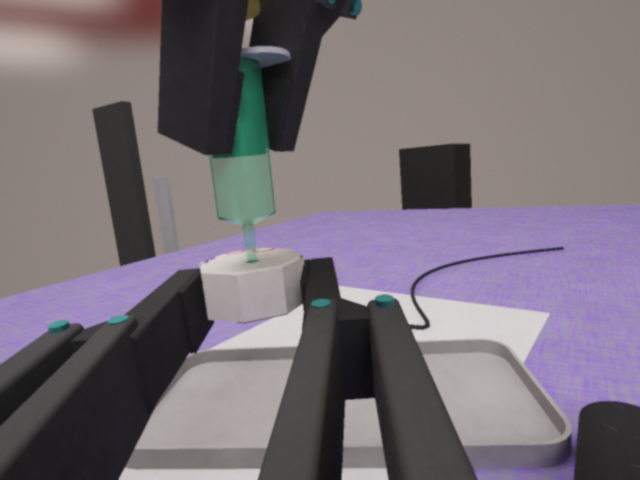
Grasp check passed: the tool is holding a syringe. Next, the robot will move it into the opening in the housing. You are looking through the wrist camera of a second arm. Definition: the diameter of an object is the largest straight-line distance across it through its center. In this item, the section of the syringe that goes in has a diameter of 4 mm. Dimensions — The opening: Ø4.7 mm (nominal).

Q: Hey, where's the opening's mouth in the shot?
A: (252, 261)
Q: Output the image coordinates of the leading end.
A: (252, 260)
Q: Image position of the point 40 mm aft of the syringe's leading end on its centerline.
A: (237, 136)
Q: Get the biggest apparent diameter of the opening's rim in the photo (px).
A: 14 px
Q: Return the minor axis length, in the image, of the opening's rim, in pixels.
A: 3 px
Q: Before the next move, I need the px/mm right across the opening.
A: 3.1
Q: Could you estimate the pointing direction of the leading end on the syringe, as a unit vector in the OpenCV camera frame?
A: [0.09, 0.98, 0.18]
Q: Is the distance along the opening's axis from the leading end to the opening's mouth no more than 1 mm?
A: yes
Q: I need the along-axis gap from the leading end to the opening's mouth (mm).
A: 0.2 mm
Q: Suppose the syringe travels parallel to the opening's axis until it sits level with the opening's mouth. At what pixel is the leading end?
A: (252, 261)
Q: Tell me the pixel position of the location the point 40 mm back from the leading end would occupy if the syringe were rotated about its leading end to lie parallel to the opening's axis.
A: (237, 136)
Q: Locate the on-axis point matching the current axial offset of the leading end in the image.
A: (252, 260)
